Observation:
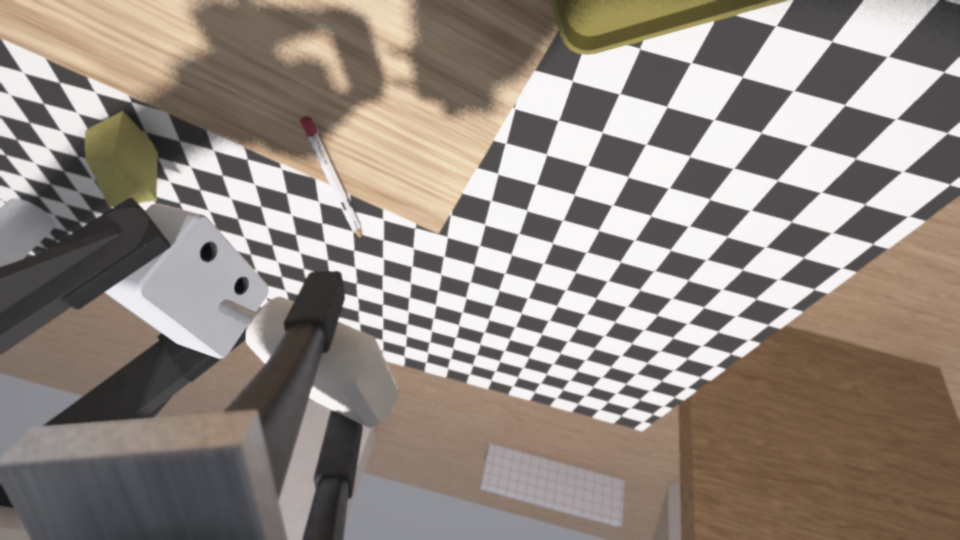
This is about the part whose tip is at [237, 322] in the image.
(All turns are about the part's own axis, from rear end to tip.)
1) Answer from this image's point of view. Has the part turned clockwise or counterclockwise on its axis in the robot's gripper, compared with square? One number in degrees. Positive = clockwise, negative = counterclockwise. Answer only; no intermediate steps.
-29
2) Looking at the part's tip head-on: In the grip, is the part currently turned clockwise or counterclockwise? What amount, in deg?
29° clockwise
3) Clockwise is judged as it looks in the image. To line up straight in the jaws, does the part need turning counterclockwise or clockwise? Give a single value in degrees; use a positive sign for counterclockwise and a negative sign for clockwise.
-29
